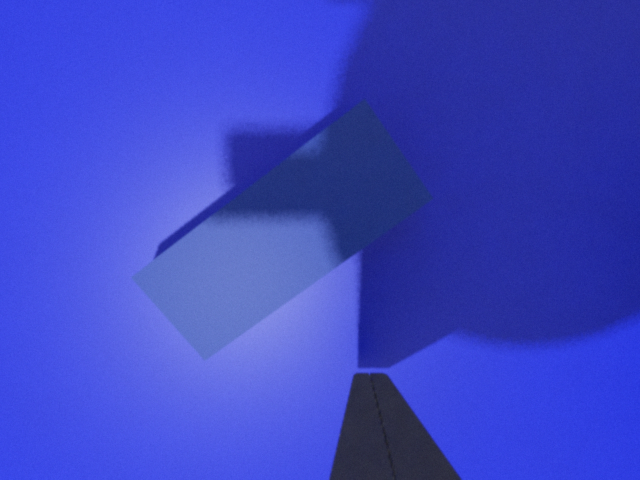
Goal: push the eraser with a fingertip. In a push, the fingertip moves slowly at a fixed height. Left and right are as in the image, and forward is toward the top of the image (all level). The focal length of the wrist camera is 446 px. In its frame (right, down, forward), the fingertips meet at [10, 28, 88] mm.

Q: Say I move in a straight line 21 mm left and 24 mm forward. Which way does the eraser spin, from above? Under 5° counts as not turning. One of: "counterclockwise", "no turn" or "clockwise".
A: clockwise

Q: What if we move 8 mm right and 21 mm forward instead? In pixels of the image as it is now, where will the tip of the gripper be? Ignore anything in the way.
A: [414, 280]
